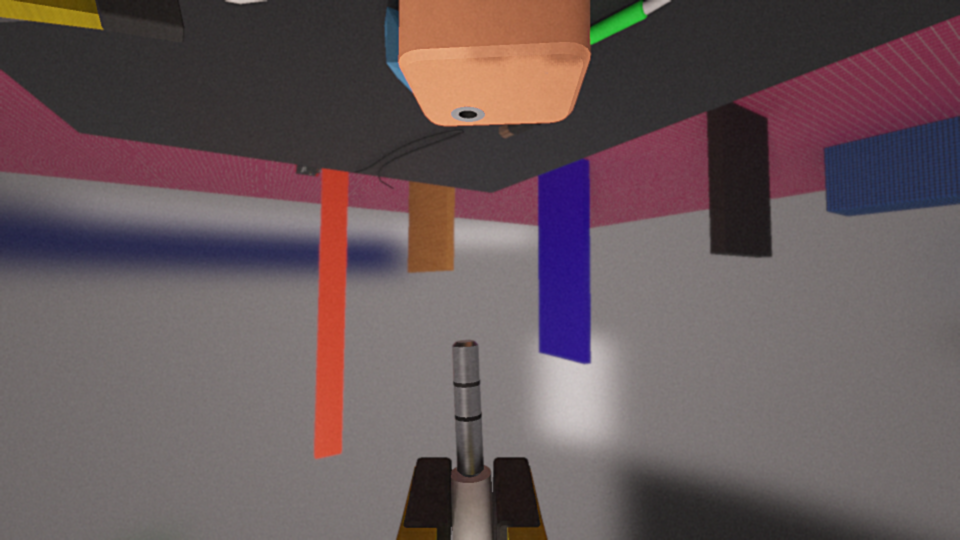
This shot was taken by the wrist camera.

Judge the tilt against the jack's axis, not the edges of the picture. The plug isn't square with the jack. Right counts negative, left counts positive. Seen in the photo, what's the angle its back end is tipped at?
-3°
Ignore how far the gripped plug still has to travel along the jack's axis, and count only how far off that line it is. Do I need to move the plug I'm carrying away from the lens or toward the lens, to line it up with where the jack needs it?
I need to move it away from the lens.
